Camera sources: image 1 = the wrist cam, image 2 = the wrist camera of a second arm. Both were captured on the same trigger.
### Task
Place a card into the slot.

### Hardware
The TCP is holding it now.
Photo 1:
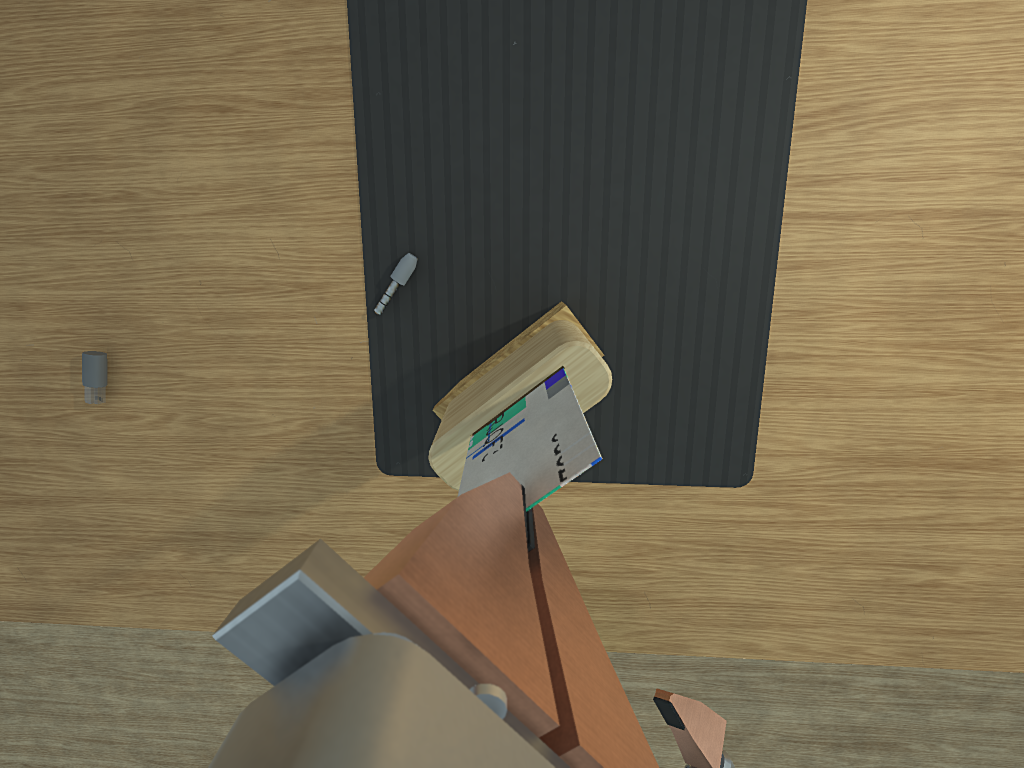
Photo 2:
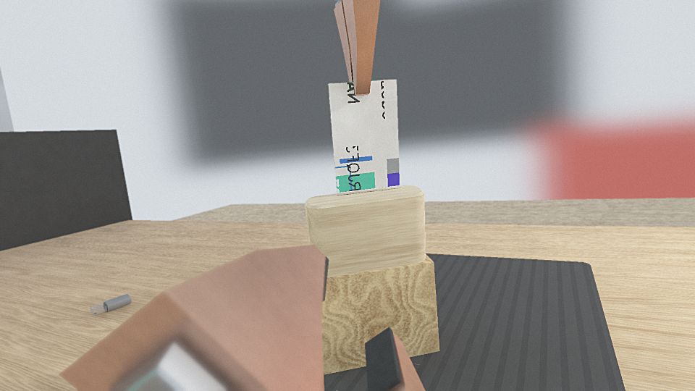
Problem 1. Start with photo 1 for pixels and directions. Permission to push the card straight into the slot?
Yes. It's lined up and straight, so slide it straight in.

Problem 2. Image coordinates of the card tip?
(516, 404)

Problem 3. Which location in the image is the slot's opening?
(516, 402)

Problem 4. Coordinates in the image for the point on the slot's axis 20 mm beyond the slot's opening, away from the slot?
(516, 419)

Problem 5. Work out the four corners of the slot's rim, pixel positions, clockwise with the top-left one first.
(470, 434), (561, 366), (564, 369), (473, 437)

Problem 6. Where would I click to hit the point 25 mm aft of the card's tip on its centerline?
(516, 425)

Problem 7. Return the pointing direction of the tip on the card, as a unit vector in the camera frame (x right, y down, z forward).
[0.00, -0.29, 0.96]

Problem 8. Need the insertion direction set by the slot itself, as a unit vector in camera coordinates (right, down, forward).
[0.00, -0.29, 0.96]

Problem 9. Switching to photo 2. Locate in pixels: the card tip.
(368, 188)

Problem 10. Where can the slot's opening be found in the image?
(368, 191)

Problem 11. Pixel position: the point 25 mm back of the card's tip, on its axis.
(367, 159)

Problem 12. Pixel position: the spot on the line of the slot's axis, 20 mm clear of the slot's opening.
(367, 168)

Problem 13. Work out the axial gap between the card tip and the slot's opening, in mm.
2

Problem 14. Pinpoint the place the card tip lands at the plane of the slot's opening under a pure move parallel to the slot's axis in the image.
(368, 191)

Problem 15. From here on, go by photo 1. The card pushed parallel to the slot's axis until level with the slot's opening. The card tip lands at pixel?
(516, 402)

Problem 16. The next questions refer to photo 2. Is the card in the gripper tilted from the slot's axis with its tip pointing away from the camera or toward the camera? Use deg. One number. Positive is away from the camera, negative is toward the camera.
0

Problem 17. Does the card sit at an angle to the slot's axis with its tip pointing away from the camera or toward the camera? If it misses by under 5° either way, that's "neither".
neither
